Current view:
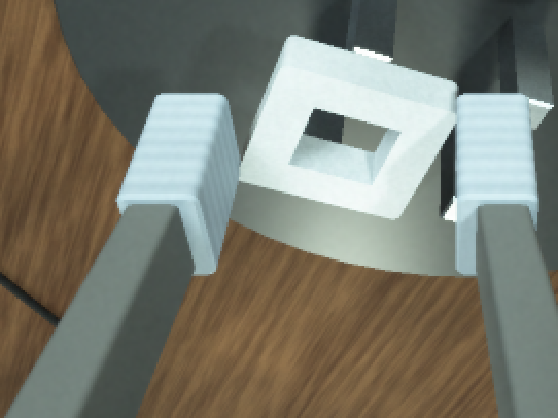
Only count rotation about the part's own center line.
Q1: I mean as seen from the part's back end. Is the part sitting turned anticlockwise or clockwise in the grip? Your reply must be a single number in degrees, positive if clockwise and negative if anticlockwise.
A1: 22
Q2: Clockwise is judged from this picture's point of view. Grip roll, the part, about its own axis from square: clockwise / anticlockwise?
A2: Clockwise
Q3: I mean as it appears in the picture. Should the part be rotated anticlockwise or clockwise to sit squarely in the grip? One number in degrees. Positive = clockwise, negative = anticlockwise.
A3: -22
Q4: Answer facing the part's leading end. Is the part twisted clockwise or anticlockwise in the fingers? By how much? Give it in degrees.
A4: Anticlockwise, 22°
